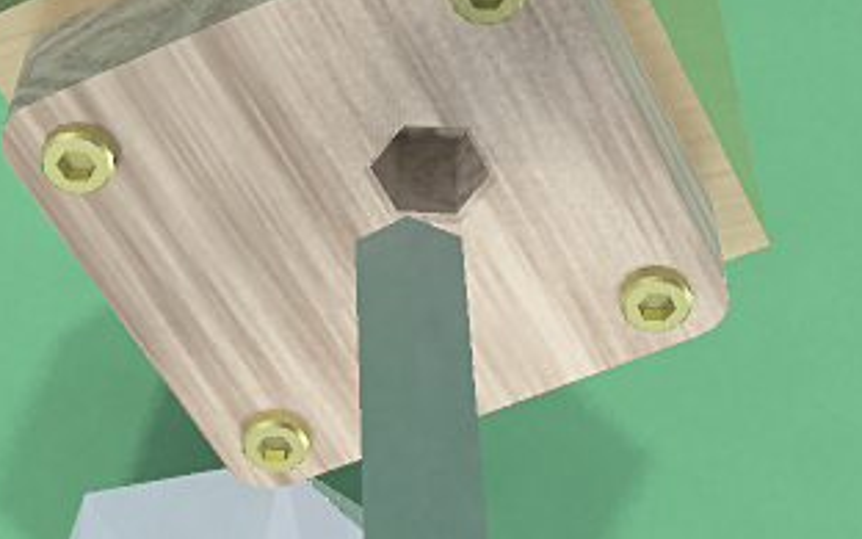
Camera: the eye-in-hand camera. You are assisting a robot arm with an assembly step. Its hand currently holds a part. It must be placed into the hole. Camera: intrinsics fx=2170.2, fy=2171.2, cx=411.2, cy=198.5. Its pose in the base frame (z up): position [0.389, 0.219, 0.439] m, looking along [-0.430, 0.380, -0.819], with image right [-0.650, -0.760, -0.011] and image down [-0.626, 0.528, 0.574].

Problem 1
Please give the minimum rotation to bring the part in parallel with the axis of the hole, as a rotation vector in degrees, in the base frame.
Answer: [1, 6, 0]

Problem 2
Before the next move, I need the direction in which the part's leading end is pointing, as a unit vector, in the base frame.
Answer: [0.11, -0.02, -0.99]

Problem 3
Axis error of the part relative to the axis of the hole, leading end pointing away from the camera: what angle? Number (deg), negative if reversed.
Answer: -6

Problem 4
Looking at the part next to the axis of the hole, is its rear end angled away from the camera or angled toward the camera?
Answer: Away

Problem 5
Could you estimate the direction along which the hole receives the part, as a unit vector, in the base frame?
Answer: [0.00, 0.00, -1.00]

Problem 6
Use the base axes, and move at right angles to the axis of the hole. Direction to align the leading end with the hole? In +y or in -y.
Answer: +y

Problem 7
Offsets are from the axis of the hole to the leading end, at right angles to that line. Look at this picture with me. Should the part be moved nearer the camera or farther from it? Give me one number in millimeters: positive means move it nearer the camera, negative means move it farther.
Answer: -4 mm

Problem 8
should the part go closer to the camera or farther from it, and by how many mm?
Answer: farther from the camera, 4 mm

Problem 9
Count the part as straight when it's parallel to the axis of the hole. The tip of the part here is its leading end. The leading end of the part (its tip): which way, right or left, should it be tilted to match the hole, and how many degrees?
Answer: Right, 3°

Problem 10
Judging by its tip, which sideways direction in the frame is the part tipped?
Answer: Left
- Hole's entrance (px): (430, 174)
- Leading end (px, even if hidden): (408, 257)
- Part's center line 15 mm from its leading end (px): (417, 410)
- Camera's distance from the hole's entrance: 16.9 cm
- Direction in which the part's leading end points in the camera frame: [-0.04, -0.65, 0.76]

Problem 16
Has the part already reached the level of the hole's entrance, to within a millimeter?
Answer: No
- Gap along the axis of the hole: 16 mm
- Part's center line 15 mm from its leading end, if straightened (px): (405, 394)
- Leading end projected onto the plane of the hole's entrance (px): (410, 133)
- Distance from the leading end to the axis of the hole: 4 mm
